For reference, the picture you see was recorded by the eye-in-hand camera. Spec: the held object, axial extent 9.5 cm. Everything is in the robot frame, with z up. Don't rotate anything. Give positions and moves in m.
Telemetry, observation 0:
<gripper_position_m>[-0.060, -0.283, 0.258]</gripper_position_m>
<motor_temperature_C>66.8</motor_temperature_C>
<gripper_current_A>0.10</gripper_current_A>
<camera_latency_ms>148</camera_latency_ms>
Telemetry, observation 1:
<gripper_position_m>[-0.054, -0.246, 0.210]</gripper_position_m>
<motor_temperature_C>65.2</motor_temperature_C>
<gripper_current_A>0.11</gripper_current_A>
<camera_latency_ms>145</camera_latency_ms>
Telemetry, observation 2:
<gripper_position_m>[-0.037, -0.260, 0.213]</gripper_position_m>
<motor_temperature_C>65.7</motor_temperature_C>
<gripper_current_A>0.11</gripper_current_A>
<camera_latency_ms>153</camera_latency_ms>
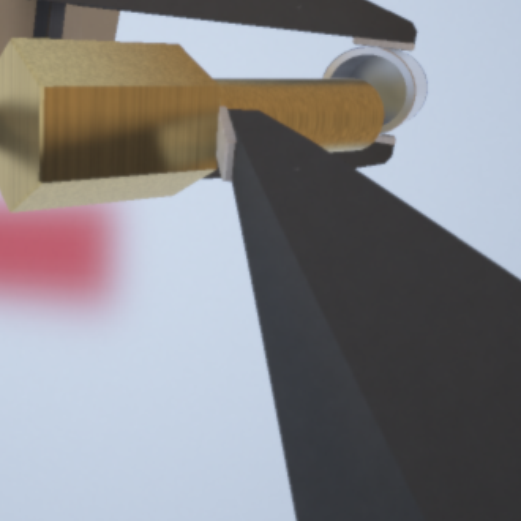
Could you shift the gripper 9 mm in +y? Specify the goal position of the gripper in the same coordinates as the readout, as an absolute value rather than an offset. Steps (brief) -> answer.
Now at [-0.037, -0.260, 0.213]
Move by [0.000, 0.009, 0.000]
x: -0.037 + 0.000 = -0.037
y: -0.260 + 0.009 = -0.251
z: 0.213 + 0.000 = 0.213
So: [-0.037, -0.251, 0.213]
